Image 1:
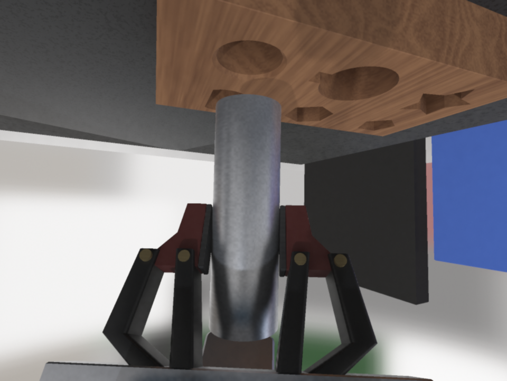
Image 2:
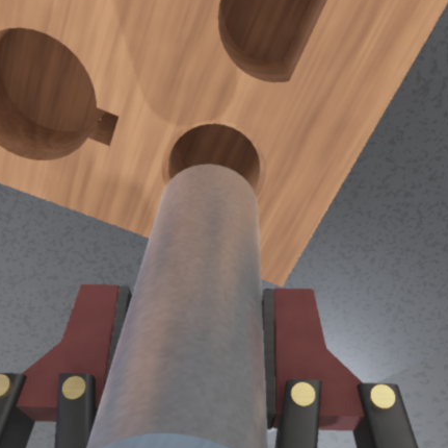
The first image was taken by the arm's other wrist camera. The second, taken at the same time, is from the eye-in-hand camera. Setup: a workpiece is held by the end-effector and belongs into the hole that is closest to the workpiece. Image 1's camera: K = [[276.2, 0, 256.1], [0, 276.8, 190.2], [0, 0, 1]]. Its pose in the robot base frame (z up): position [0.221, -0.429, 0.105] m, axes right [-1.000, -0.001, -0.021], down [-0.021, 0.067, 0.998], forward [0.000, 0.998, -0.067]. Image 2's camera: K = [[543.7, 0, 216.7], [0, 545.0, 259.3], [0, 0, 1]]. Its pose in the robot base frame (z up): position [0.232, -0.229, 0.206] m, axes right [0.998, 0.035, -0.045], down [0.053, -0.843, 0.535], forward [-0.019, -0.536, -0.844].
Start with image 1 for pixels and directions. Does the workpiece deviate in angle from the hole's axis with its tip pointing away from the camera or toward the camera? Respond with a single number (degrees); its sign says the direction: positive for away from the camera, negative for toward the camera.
0

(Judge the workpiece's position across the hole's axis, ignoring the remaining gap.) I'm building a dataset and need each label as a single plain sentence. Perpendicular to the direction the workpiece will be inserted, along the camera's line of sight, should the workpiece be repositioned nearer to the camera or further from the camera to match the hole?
It should be repositioned further from the camera.
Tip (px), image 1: (248, 107)
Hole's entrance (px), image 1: (249, 62)
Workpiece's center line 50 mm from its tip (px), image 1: (246, 217)
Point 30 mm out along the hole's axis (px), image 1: (248, 125)
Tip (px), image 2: (209, 210)
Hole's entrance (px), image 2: (213, 171)
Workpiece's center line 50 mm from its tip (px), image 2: (196, 311)
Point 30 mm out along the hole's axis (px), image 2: (208, 212)
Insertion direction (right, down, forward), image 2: [0.04, -0.53, 0.84]
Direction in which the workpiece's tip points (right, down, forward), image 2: [0.04, -0.53, 0.84]
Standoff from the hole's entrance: 22.8 mm
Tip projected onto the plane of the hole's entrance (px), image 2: (213, 179)
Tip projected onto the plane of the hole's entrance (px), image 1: (249, 59)

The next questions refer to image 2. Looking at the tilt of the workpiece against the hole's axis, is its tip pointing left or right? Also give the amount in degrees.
0 deg
